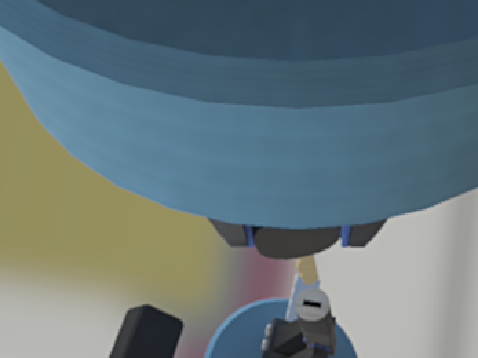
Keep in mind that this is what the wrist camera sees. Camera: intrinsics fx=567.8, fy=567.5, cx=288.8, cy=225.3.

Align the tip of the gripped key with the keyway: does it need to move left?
yes
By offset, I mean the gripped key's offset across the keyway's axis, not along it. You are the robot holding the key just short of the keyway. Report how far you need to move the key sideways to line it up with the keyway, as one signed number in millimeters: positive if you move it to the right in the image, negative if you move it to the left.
-1.1 mm
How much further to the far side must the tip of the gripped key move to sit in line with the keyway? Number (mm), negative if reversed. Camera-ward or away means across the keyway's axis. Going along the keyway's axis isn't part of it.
-2.2
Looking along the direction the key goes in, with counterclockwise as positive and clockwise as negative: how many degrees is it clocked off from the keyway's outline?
23°
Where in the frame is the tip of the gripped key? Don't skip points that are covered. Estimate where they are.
(309, 281)
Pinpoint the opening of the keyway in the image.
(312, 304)
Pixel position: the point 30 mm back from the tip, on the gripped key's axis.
(298, 236)
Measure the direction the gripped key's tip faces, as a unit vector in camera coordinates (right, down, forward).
[0.13, 0.50, 0.86]
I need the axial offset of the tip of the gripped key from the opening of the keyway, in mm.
12.9 mm
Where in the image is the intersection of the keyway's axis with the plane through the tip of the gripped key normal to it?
(308, 288)
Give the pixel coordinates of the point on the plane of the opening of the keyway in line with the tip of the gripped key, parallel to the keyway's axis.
(313, 297)
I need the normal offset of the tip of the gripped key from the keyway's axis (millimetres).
2.5 mm
